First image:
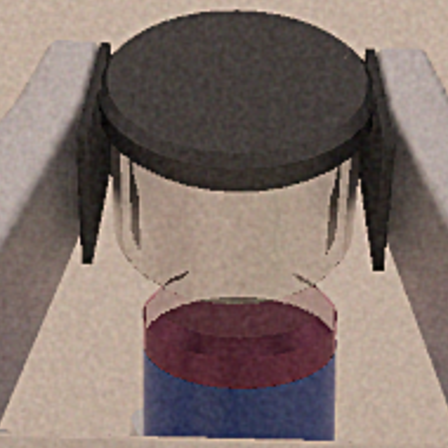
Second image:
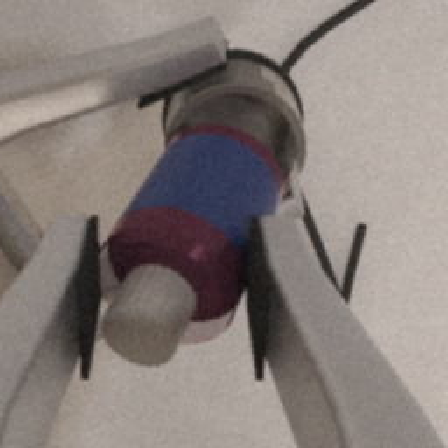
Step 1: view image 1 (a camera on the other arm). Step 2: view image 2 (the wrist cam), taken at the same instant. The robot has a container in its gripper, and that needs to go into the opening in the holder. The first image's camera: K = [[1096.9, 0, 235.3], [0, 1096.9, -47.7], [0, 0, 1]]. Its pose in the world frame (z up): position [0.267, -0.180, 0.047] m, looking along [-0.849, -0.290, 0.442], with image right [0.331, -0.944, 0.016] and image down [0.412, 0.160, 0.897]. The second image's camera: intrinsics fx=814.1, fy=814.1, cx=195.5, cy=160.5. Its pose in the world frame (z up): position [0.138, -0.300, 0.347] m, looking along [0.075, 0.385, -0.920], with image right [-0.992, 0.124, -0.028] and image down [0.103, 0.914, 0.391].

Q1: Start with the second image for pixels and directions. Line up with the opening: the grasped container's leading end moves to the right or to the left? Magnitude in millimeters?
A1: 3 mm right

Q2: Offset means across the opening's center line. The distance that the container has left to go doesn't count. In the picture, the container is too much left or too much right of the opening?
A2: Too much left

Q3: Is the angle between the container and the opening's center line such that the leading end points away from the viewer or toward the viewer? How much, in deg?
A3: 7° toward

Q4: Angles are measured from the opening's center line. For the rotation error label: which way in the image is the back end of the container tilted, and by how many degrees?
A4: Left, 18°
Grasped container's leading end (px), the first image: (239, 298)
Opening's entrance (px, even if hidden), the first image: (233, 218)
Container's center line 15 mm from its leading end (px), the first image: (238, 390)
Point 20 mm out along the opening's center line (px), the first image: (231, 317)
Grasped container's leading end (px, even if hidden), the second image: (223, 174)
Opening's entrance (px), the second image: (235, 151)
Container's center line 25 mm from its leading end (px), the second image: (190, 237)
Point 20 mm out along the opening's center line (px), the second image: (238, 186)
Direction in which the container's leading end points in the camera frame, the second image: [0.31, -0.52, 0.79]
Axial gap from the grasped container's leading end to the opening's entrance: 13 mm
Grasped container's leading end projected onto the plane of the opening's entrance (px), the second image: (222, 152)
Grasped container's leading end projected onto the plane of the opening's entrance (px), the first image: (241, 231)

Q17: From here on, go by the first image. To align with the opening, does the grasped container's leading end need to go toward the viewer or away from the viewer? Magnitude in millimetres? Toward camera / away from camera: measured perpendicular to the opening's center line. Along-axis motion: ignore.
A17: 3 mm away

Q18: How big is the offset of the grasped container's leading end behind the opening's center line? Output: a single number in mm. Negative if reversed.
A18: -3
